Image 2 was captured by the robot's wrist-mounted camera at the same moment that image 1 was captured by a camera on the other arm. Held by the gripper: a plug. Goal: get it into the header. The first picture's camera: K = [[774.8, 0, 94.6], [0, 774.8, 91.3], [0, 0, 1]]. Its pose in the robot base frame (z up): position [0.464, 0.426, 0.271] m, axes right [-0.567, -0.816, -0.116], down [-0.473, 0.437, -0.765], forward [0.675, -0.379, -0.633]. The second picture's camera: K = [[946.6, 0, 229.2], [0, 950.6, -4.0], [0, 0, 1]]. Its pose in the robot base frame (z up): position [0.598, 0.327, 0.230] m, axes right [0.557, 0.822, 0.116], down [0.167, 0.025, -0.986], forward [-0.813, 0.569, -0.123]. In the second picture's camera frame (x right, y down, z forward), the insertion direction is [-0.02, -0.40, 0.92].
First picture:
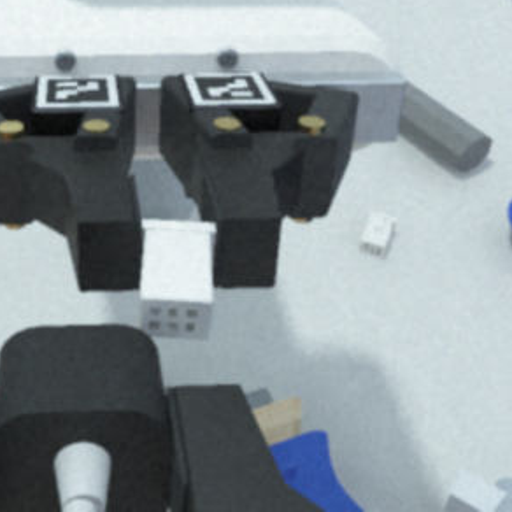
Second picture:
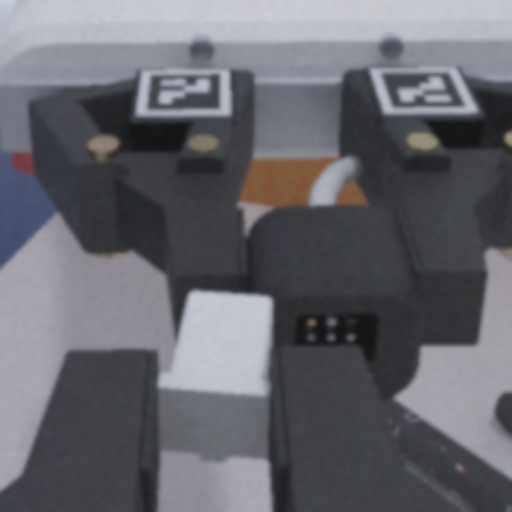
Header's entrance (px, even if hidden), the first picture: (80, 365)
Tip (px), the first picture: (175, 319)
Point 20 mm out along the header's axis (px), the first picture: (78, 275)
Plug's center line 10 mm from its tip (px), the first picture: (176, 270)
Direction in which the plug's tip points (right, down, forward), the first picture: [-0.10, 0.47, -0.88]
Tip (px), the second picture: (230, 319)
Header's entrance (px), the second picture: (336, 338)
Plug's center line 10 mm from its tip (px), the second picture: (220, 379)
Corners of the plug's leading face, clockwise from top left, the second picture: (188, 289), (272, 295), (271, 349), (189, 343)
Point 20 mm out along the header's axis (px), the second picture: (360, 481)
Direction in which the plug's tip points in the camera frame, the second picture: [0.11, -0.32, 0.94]
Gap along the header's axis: 2.3 mm
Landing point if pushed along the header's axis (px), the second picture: (229, 305)
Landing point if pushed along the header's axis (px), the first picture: (178, 331)

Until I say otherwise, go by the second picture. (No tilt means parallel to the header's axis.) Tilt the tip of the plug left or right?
Left

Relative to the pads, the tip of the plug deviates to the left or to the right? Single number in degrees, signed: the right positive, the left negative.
7

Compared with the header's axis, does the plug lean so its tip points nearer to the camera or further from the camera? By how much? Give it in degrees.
Further, 6°

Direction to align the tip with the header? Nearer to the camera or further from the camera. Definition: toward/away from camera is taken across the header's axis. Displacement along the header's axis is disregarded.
Further

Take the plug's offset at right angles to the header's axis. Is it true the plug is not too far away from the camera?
Yes

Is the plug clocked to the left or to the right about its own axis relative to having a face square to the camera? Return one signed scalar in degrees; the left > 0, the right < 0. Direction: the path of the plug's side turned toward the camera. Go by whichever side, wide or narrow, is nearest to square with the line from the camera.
8

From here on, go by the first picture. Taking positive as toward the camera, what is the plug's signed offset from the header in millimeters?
+4.1 mm
